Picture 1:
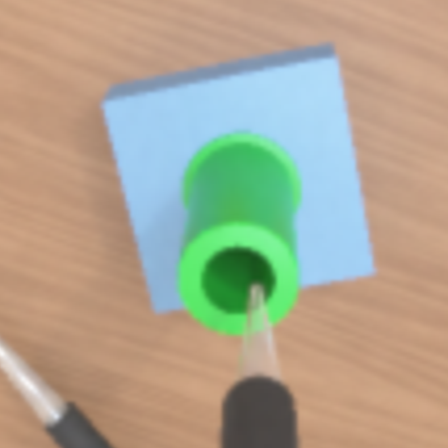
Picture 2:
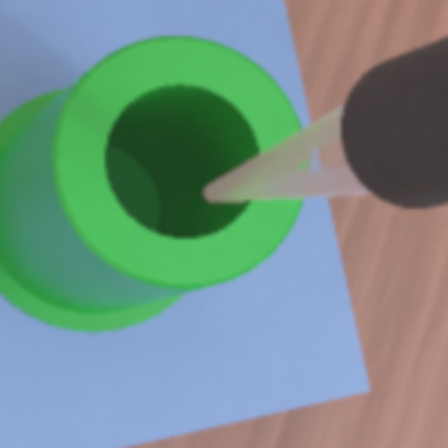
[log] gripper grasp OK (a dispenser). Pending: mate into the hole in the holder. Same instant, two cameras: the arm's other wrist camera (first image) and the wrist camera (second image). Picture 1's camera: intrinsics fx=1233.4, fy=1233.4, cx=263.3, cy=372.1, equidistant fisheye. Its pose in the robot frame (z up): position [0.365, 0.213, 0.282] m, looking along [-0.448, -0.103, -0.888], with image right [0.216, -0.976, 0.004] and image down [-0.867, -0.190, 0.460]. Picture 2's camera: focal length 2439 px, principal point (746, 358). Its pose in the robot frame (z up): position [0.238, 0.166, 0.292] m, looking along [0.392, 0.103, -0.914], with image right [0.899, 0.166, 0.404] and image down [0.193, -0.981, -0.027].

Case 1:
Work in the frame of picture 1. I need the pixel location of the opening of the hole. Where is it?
(238, 280)

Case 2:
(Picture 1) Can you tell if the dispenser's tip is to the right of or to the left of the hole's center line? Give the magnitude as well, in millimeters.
3.4 mm right

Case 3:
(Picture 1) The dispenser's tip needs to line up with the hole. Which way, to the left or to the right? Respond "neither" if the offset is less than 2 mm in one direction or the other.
Left

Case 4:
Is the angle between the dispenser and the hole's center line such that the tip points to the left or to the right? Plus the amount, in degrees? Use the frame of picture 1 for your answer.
0°

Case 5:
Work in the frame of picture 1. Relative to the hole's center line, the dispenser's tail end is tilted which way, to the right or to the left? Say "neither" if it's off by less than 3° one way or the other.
neither

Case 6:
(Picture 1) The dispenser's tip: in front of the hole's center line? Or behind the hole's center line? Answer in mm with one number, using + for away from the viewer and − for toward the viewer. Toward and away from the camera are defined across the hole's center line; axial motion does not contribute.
-1.3

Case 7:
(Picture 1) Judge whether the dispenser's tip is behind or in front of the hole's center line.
In front

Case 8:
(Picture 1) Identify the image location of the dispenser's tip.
(256, 288)

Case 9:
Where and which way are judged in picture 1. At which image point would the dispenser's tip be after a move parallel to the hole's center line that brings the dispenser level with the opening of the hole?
(256, 274)

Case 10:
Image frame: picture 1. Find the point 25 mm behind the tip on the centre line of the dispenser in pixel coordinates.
(257, 339)

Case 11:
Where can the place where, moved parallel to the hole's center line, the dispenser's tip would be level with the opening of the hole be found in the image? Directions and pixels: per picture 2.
(198, 199)

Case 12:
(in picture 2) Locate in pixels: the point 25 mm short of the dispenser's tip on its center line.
(298, 167)

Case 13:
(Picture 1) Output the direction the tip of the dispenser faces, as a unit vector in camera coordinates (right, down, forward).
[-0.01, -0.40, 0.92]

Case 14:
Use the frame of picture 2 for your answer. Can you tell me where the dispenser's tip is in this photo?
(213, 193)

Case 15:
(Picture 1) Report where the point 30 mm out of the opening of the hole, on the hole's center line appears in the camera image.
(235, 351)

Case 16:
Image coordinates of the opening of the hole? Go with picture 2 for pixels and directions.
(183, 161)

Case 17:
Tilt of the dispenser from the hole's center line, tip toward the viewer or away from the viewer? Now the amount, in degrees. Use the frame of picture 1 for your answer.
4° away

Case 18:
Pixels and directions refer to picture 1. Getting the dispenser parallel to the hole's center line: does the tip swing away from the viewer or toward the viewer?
Toward

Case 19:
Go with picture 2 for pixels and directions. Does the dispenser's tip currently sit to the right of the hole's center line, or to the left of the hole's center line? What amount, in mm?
1.4 mm right

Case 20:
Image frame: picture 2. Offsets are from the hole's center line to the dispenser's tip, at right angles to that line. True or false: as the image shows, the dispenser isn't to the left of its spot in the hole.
True
